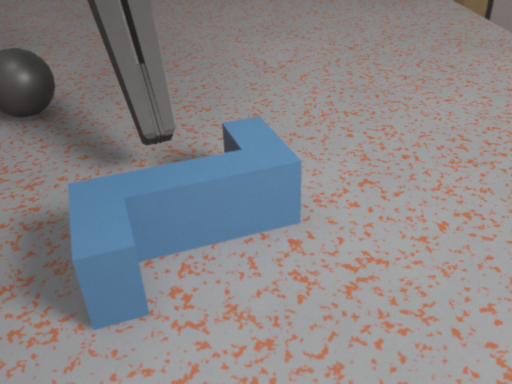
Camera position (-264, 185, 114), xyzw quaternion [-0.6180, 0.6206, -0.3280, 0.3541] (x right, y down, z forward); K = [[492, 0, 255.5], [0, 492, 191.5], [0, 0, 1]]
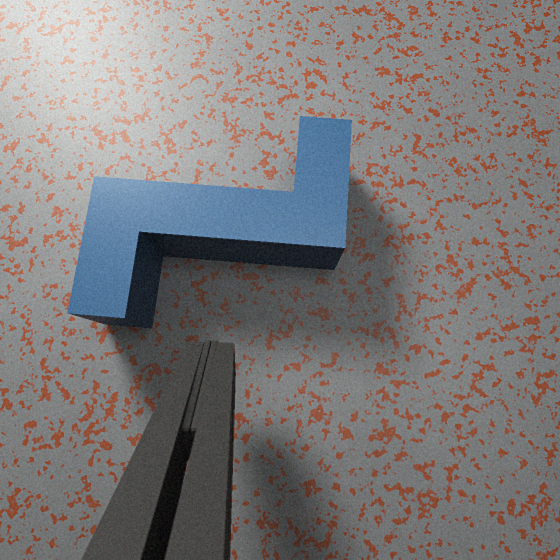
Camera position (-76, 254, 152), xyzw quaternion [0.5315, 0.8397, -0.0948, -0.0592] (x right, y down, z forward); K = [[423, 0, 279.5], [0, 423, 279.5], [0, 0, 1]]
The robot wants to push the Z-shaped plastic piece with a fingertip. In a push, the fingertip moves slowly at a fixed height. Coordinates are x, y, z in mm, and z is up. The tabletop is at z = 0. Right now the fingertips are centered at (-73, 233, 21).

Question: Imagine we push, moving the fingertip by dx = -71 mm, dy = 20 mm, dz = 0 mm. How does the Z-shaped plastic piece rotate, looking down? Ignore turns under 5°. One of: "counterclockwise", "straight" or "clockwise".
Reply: counterclockwise

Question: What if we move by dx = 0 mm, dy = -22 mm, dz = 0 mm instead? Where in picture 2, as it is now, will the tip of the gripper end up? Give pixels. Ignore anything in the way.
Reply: (148, 324)

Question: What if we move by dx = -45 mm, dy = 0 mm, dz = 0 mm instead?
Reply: (276, 228)

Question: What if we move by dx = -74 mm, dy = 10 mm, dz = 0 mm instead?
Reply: (341, 165)
